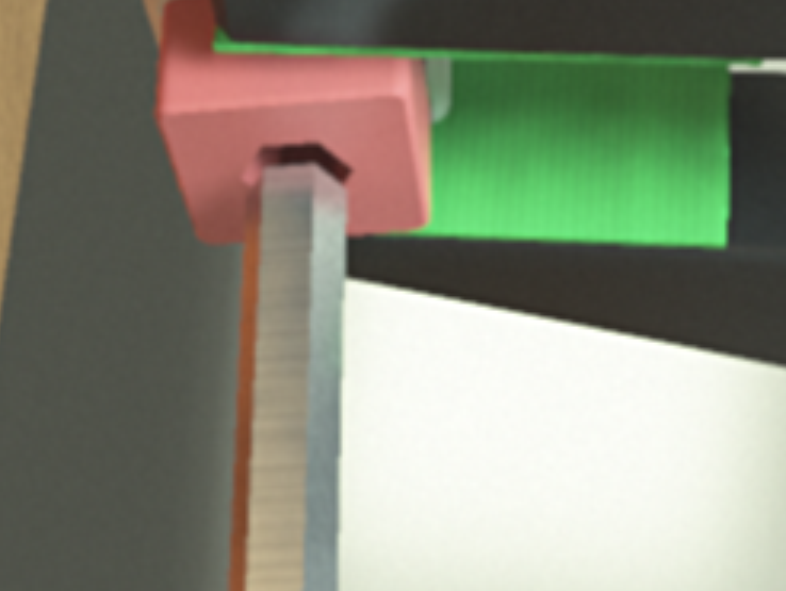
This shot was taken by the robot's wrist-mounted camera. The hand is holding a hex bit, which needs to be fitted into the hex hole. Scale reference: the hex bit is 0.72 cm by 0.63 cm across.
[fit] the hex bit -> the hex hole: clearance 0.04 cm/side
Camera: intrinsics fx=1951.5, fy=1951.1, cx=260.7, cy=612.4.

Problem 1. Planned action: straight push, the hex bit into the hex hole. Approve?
Yes. It's lined up and straight, so push it straight in.
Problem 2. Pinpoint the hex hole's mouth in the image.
(297, 174)
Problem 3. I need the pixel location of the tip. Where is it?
(296, 188)
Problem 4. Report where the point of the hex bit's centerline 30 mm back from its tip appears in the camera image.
(283, 570)
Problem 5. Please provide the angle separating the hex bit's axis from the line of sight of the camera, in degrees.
54°
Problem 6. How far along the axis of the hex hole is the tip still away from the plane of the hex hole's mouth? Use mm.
1 mm
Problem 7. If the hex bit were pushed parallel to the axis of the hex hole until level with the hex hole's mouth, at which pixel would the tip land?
(296, 174)
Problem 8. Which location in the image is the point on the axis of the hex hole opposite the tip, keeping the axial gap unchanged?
(297, 188)
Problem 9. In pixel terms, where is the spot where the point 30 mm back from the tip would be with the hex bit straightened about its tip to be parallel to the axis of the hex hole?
(283, 569)
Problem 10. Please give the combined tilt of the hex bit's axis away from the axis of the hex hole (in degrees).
0°
